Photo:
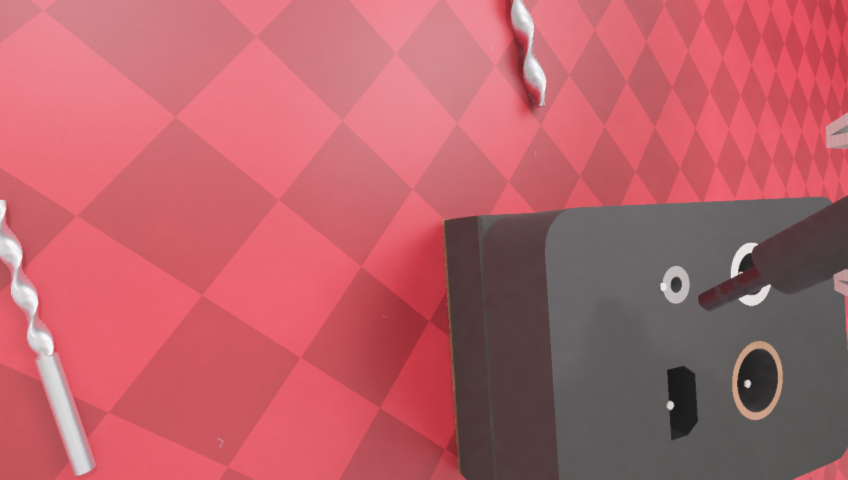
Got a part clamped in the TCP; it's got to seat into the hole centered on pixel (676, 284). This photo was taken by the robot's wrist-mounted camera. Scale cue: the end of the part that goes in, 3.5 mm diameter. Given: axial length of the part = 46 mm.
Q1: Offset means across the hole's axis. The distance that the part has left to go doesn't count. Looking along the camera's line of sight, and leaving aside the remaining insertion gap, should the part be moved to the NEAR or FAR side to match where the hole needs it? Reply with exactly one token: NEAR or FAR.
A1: FAR

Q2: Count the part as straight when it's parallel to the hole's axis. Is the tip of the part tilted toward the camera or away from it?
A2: away

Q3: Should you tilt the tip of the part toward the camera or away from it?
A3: toward

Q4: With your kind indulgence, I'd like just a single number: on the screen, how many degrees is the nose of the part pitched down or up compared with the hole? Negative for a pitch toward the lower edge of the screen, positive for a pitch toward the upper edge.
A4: -29°

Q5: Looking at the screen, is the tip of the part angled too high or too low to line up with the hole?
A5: Too low

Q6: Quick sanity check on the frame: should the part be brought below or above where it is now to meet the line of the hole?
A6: Above

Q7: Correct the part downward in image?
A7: No
